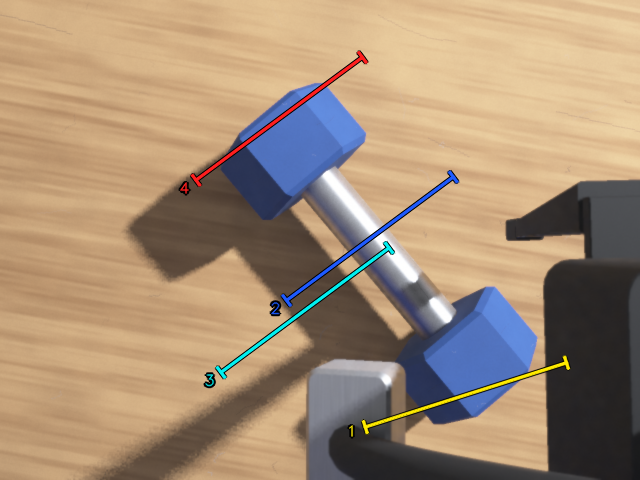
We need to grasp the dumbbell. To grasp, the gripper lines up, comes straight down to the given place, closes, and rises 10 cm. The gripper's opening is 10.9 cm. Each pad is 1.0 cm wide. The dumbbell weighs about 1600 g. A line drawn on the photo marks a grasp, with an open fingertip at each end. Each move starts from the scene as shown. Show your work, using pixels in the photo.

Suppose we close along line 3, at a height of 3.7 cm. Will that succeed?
Open fingertips: (220, 372) and (388, 247)
Way in: a finger hits the dumbbell at (396, 254).
Answer: No.

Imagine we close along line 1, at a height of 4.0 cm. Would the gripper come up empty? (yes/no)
Open fingertips: (365, 427) and (566, 362)
Way in: clear.
The fingers overlap it by 2.2 cm from their tips.
They meet a corner or a slope.
That's too steep for friction to hold.
Answer: yes
